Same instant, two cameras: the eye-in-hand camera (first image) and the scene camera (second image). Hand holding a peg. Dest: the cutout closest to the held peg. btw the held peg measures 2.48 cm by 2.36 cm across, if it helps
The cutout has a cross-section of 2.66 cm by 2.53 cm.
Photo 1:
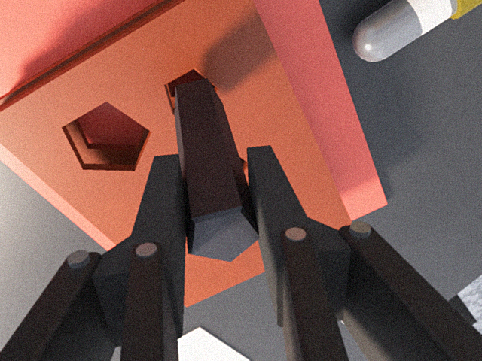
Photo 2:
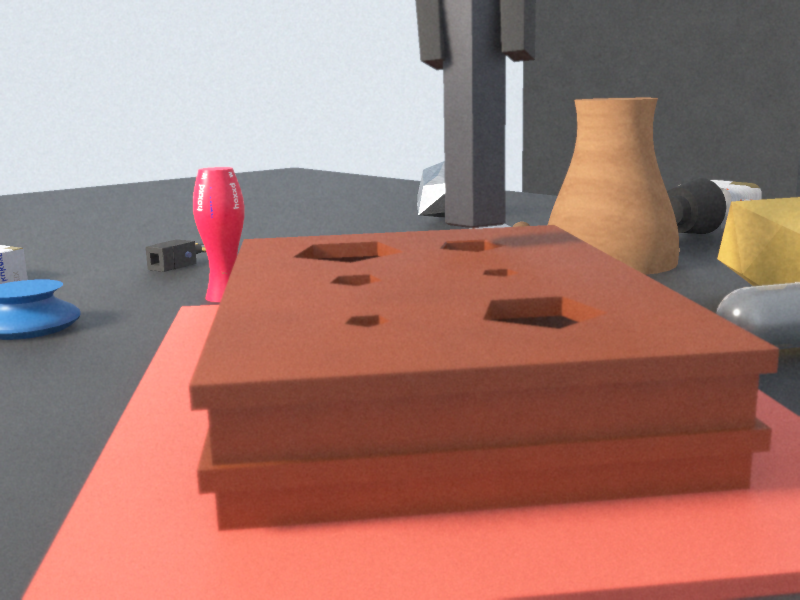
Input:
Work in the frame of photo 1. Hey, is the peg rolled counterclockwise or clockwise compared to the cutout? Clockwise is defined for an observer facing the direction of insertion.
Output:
Clockwise
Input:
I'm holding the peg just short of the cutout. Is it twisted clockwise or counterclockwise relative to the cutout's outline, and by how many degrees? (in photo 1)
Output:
Clockwise, 16.8 degrees.
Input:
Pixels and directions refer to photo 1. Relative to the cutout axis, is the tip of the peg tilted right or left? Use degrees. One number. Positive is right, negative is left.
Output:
0.0
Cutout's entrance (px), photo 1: [191, 95]
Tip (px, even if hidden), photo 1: [196, 100]
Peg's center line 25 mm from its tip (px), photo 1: [201, 125]
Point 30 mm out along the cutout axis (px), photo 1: [196, 124]
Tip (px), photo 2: [476, 223]
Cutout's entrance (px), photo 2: [470, 245]
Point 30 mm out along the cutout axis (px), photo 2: [470, 173]
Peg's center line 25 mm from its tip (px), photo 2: [475, 163]
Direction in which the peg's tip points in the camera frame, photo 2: [0.03, 0.97, 0.25]
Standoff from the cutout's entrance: 9 mm
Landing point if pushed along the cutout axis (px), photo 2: [476, 244]
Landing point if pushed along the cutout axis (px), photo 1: [194, 92]
